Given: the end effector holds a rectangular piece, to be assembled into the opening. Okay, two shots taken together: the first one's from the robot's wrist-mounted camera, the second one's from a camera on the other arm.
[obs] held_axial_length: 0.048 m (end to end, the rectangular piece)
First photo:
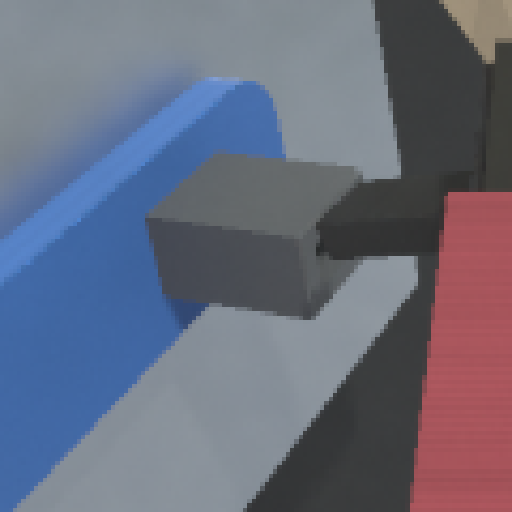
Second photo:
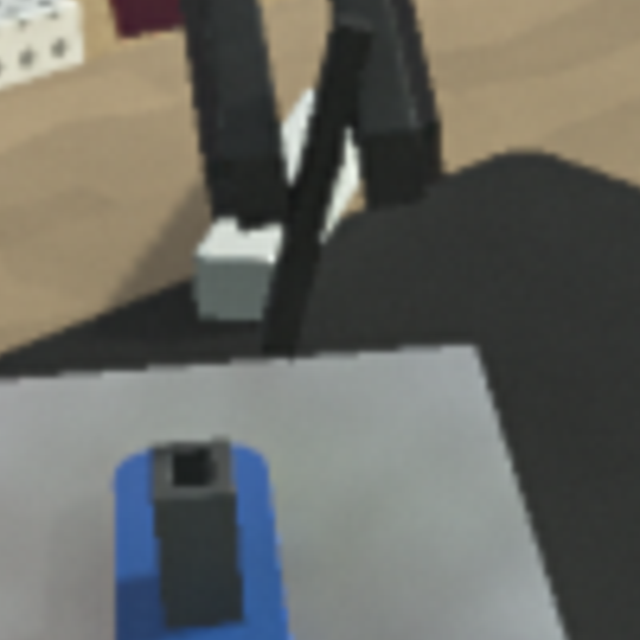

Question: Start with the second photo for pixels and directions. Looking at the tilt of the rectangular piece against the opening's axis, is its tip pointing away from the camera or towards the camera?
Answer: Towards
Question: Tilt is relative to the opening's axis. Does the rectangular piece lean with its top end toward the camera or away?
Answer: away
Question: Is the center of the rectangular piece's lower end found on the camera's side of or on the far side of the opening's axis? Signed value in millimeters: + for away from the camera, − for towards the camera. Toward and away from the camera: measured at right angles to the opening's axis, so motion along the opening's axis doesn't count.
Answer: 14.3
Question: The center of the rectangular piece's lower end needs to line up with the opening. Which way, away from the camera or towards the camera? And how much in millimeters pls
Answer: Towards, 14.3 mm
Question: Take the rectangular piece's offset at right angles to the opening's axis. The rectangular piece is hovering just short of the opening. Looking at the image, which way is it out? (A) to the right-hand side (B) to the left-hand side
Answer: A
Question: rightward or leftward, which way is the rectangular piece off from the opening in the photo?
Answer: rightward
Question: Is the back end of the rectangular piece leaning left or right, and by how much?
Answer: Right, 16°
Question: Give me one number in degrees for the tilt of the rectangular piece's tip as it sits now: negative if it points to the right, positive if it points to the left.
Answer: +16°
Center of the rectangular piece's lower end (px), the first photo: [347, 220]
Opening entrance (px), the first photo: [339, 242]
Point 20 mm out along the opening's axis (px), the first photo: [482, 263]
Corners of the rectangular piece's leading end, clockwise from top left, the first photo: [314, 223], [362, 179], [378, 217], [331, 262]
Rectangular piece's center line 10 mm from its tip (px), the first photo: [414, 214]
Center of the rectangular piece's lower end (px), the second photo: [275, 347]
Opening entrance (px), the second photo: [191, 467]
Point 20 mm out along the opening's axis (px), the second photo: [181, 343]
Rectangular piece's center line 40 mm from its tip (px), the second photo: [339, 78]
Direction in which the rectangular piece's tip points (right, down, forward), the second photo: [-0.22, 0.86, 0.47]
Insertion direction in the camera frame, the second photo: [0.05, 0.80, 0.60]
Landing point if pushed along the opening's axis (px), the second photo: [279, 414]
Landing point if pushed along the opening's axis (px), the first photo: [261, 208]
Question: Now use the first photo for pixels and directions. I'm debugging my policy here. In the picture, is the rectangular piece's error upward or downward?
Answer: Upward
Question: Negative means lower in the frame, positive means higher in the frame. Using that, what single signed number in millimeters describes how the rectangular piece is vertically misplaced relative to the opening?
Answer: +2.8 mm
